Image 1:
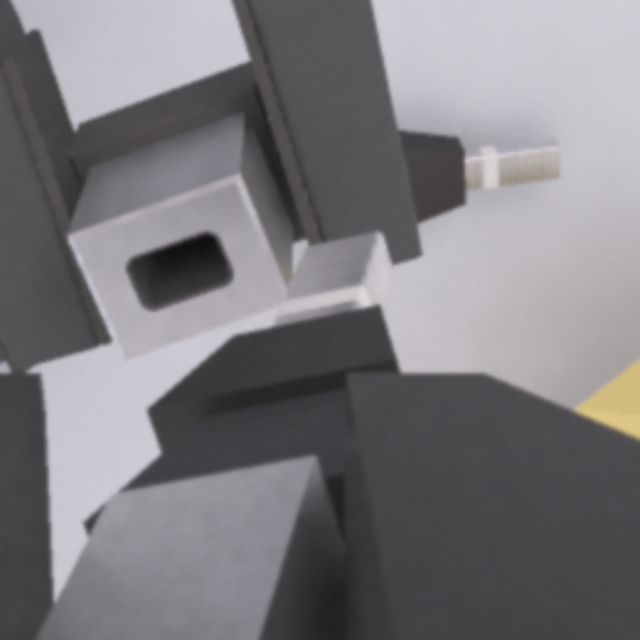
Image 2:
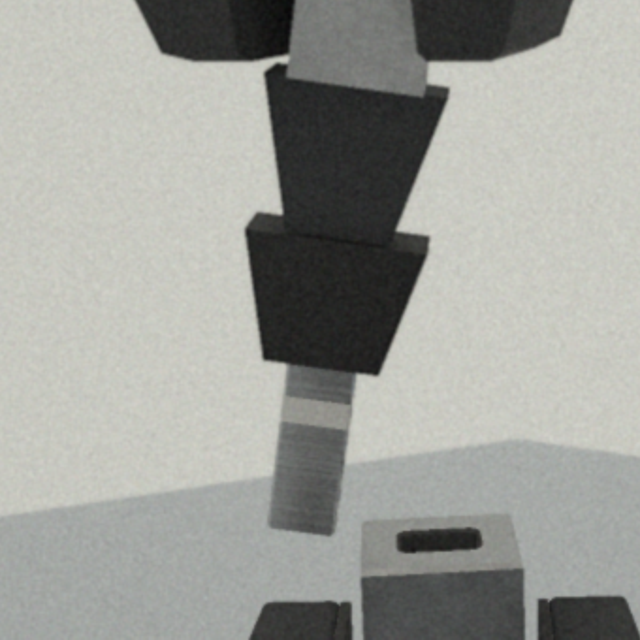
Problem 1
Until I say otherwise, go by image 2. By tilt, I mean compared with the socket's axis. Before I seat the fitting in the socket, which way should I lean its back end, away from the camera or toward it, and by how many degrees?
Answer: Away from the camera, by 2.2 degrees.
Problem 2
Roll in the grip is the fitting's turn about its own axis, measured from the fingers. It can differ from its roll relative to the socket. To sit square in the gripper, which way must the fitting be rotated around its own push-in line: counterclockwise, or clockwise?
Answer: It must be rotated clockwise, by 17.1 degrees.
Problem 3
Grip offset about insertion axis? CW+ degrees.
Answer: -17.1°
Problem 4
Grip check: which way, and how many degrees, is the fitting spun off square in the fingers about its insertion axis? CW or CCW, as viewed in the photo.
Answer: CCW 17.1°
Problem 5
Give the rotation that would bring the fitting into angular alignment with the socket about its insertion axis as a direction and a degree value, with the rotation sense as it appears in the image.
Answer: anticlockwise 3.9 deg
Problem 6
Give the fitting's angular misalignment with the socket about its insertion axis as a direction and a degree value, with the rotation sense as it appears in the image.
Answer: clockwise 3.9 deg
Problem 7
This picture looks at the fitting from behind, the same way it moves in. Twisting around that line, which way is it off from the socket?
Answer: Clockwise.
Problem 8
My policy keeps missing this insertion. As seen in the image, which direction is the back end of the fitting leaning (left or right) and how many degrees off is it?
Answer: Right, 9.5 degrees
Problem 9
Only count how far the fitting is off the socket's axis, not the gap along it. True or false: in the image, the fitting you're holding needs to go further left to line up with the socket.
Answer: False
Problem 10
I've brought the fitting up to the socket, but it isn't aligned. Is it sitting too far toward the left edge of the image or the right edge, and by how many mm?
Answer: The left edge, 10.9 mm
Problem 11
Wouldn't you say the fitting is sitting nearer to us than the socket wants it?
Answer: No
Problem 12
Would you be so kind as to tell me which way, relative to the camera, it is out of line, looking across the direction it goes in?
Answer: Away from the camera
